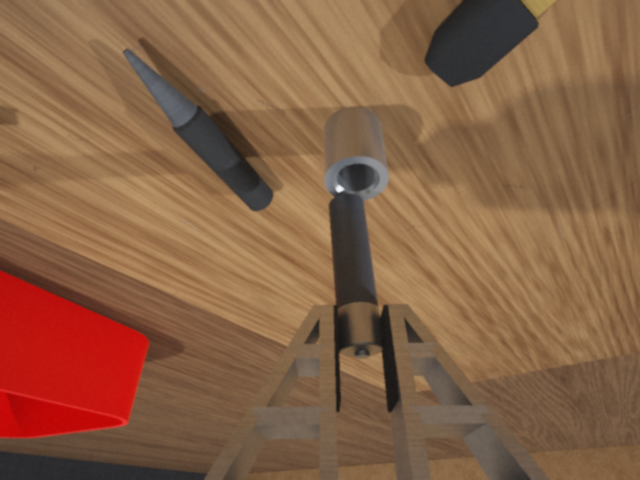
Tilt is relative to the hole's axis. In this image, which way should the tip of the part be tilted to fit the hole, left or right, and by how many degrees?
Right, 2 degrees
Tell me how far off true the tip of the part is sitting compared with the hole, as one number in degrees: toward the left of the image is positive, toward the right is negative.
2°
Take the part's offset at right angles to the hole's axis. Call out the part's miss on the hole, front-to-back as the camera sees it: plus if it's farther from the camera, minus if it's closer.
+9 mm
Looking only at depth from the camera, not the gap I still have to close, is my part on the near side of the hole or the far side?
It's on the far side.
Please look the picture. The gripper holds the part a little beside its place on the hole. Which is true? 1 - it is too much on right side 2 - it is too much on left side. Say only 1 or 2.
2
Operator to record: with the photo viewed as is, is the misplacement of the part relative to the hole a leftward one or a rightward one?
Leftward
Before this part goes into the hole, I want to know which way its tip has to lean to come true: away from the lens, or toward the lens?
Away from the lens
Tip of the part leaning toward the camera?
Yes
